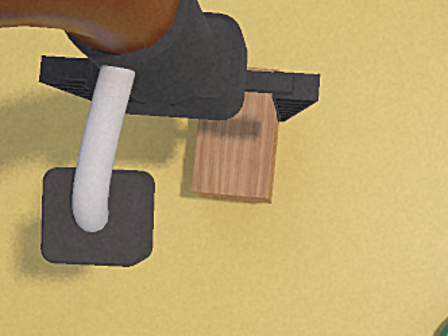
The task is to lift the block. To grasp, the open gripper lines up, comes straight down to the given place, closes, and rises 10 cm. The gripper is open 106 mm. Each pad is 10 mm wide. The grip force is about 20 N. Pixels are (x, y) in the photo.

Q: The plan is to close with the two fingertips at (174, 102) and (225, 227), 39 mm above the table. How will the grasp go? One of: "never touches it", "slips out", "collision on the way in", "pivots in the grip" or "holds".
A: slips out
